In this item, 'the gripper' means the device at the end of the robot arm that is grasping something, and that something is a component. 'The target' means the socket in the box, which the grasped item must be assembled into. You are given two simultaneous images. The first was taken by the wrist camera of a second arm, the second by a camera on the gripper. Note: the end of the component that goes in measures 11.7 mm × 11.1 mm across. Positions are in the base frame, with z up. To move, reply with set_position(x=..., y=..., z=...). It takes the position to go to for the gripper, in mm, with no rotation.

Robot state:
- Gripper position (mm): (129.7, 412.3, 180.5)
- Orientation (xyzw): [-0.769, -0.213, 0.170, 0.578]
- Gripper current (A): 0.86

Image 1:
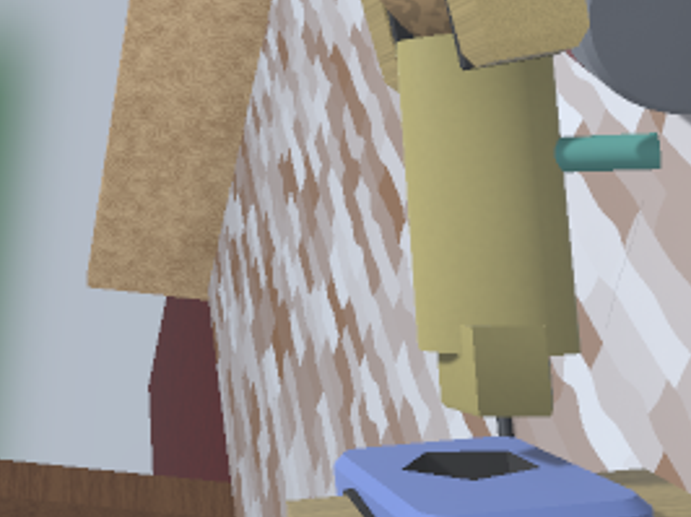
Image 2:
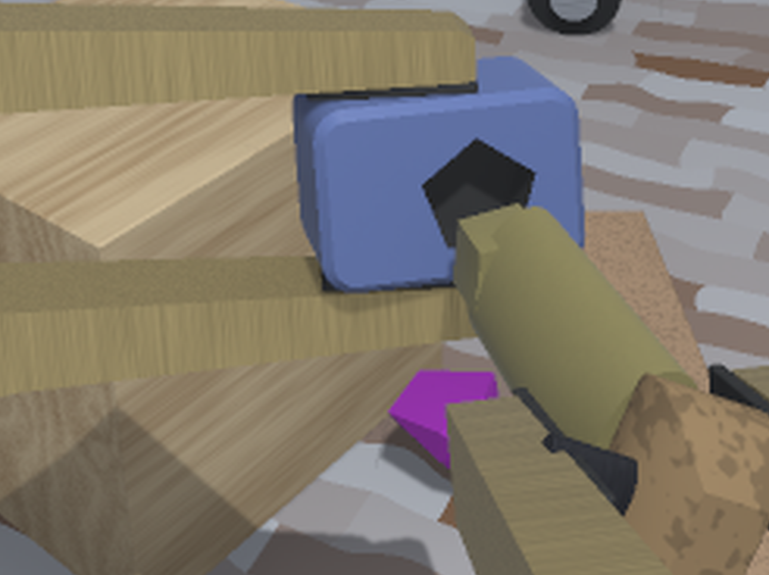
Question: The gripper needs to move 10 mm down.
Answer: set_position(x=129.7, y=412.3, z=170.5)
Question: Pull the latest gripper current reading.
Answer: 0.86 A
